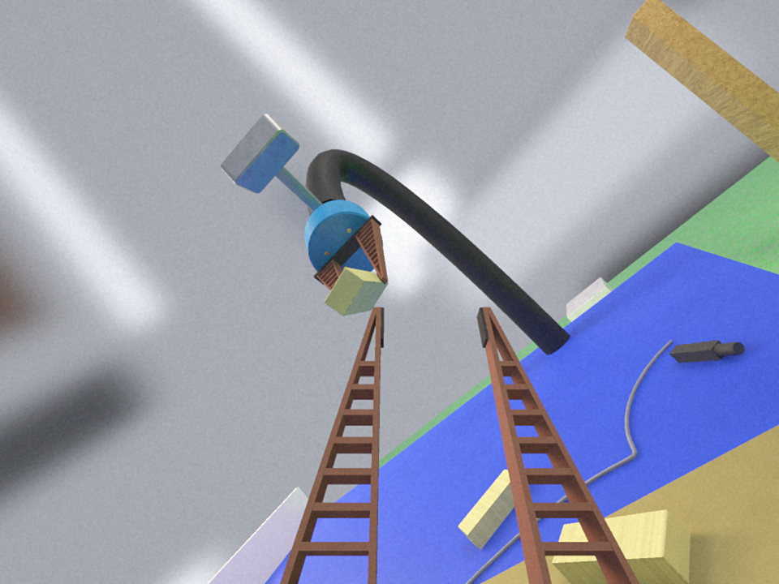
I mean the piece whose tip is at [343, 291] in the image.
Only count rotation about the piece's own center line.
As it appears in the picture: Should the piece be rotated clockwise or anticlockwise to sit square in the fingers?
clockwise
